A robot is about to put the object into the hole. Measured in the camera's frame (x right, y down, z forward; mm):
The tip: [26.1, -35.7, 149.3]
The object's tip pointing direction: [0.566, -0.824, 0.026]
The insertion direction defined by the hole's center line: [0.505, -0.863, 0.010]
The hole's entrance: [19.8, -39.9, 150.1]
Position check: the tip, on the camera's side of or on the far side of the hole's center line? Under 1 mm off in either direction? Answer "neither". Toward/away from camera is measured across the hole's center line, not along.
neither
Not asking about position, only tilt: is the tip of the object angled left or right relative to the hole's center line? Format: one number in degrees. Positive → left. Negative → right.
-4
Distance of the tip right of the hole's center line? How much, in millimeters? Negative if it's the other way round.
7.5
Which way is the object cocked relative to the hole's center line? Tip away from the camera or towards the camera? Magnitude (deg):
1° away
